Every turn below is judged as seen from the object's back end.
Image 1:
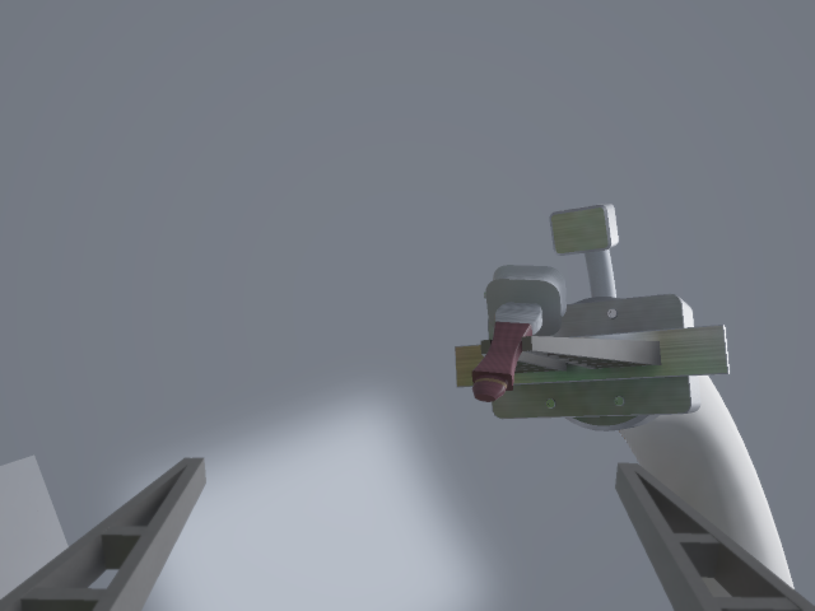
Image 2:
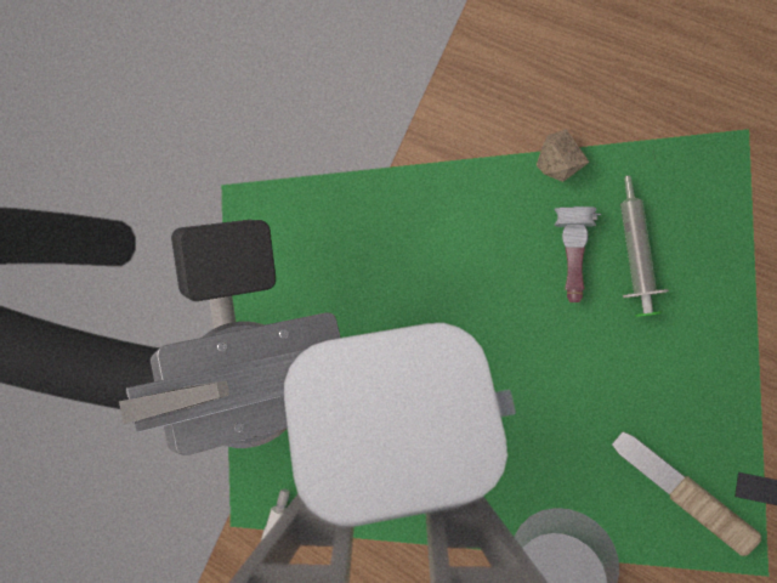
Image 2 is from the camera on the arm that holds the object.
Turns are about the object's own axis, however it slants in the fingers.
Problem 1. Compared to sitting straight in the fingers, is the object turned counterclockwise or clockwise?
counterclockwise
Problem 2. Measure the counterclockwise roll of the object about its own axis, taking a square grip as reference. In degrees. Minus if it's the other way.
+11
